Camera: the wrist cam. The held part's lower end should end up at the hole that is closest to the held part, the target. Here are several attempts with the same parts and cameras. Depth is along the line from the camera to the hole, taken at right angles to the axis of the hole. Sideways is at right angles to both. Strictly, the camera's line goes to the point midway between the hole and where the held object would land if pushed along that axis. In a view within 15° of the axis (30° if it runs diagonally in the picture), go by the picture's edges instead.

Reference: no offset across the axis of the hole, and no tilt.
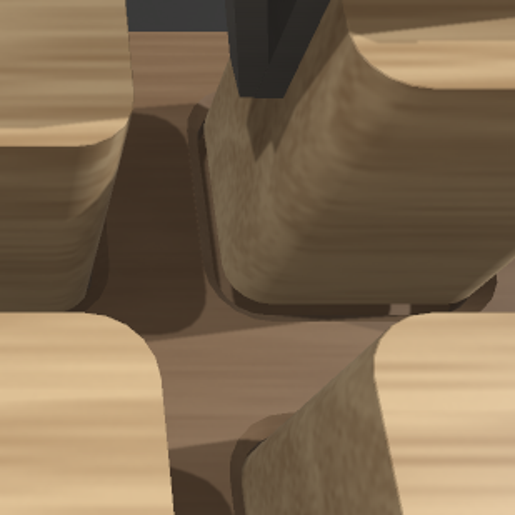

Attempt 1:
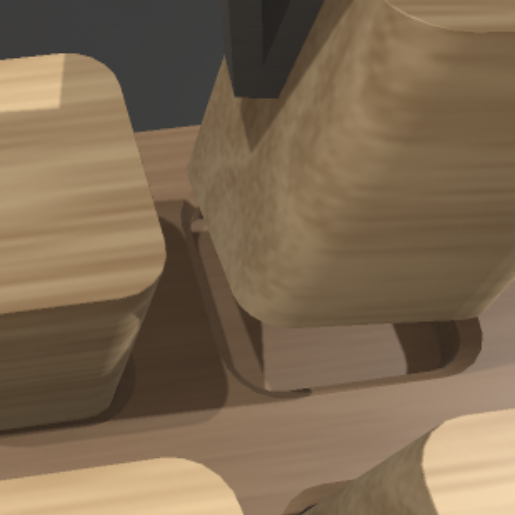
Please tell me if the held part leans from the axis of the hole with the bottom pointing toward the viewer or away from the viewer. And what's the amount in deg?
Toward, 11 deg

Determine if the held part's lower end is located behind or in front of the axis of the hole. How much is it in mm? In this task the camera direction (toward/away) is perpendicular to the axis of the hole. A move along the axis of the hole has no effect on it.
In front, 3.5 mm
